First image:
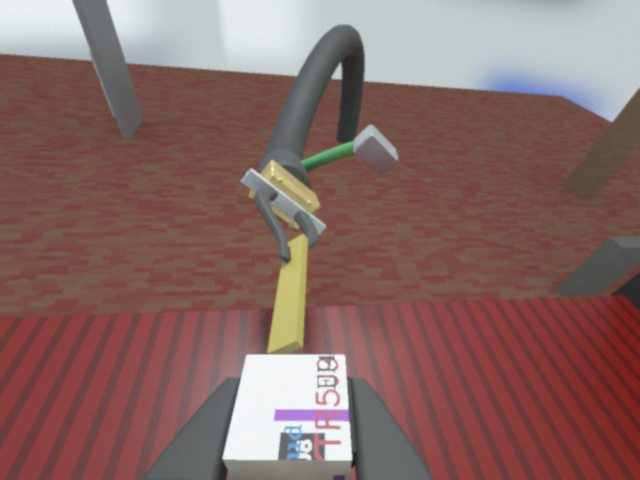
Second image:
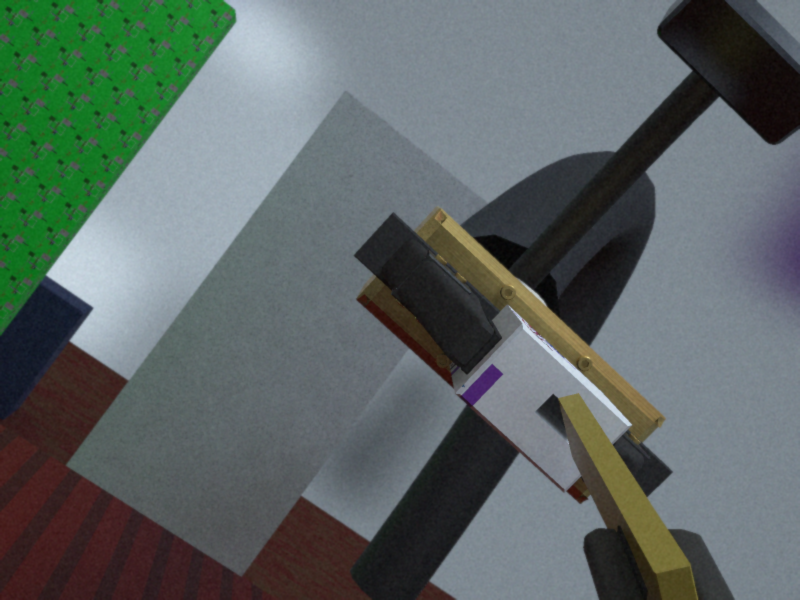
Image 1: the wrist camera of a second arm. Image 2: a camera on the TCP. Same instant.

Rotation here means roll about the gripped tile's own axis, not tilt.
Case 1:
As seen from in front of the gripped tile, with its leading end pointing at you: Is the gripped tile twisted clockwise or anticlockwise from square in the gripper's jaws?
Clockwise
